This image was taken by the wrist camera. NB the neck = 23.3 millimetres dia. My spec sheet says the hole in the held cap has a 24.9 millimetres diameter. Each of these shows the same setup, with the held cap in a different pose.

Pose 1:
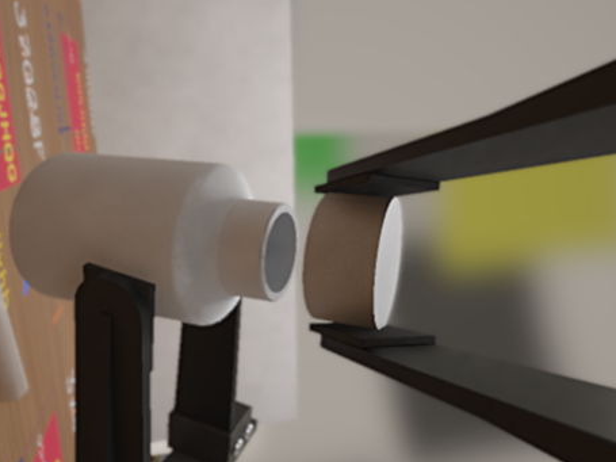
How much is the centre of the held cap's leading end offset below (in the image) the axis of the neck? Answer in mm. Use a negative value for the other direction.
-0.6

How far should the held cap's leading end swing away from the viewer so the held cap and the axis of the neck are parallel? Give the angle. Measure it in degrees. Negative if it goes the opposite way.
0

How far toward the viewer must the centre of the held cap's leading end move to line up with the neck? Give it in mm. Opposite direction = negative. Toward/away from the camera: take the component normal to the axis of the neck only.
0.5

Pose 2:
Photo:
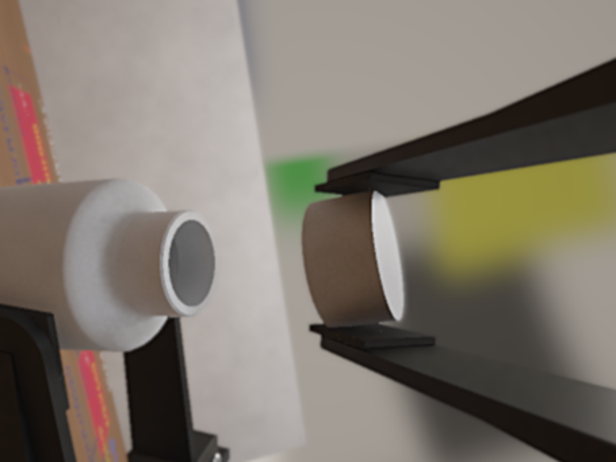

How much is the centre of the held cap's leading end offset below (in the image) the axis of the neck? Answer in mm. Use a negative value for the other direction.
0.9

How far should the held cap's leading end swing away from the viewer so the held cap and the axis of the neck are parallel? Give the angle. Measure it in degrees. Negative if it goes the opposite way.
0

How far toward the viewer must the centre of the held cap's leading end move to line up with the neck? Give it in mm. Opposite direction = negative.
12.7

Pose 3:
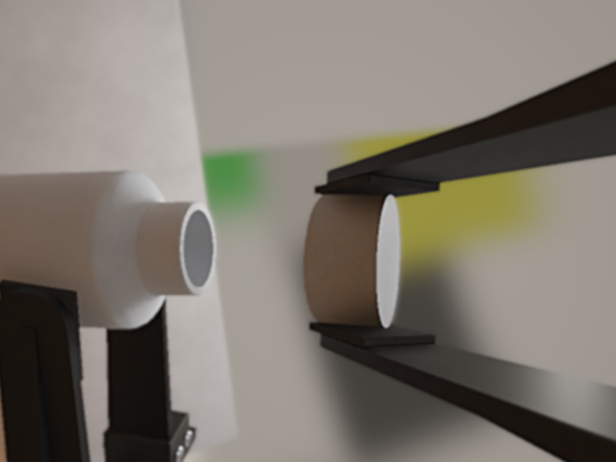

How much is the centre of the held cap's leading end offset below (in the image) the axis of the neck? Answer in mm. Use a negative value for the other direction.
2.5

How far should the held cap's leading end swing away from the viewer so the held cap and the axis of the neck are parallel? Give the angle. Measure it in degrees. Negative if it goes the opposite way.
-9

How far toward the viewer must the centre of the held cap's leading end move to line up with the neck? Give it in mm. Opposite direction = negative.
-4.3
